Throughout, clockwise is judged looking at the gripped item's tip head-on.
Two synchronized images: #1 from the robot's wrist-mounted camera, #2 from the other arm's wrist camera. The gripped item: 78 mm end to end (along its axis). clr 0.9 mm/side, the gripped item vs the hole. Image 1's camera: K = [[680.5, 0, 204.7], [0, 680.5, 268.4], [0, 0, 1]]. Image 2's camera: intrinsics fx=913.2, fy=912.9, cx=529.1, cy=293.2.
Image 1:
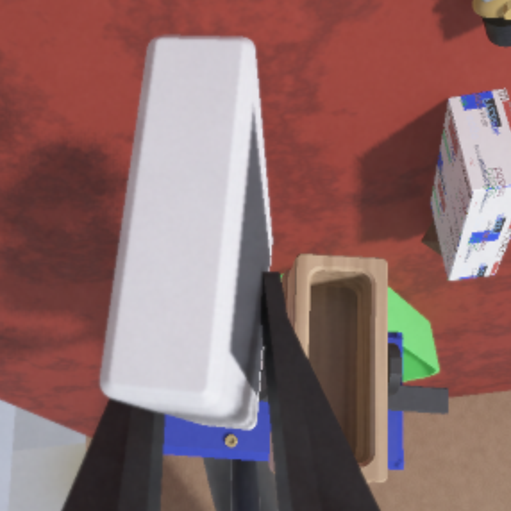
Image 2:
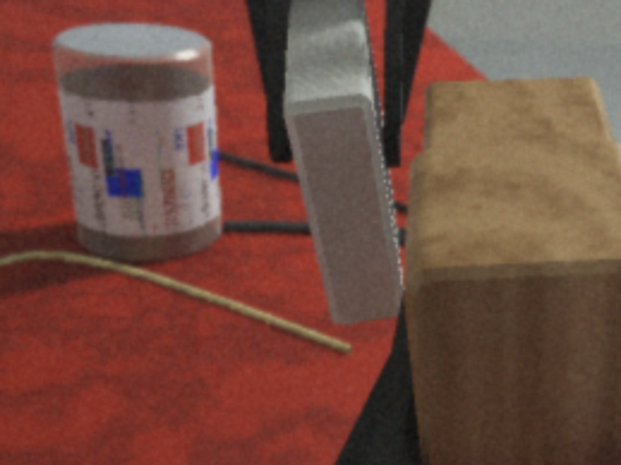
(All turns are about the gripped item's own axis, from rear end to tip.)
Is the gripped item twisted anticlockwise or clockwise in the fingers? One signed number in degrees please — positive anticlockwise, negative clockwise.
7
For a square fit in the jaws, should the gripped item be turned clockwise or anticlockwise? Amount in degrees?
7° clockwise
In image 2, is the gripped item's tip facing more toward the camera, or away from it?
Toward
